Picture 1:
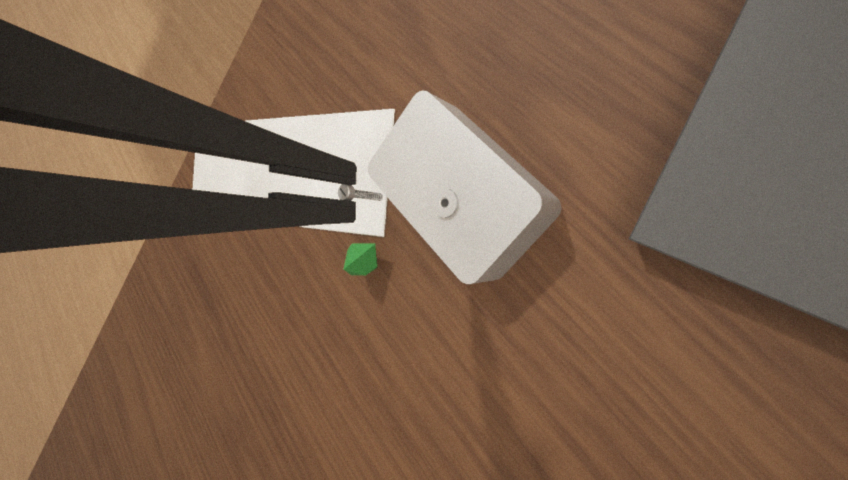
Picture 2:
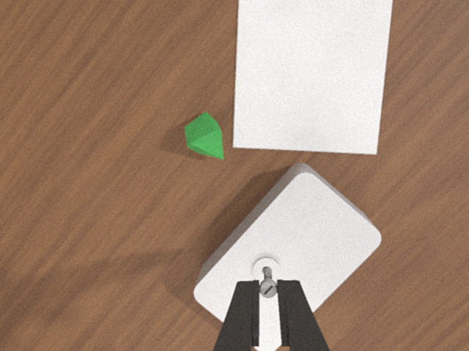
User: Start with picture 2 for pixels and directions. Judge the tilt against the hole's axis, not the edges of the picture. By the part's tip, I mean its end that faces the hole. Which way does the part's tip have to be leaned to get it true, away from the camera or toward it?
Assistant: Toward

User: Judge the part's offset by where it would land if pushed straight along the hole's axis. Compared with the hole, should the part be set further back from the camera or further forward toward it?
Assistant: Further back

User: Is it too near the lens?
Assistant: Yes
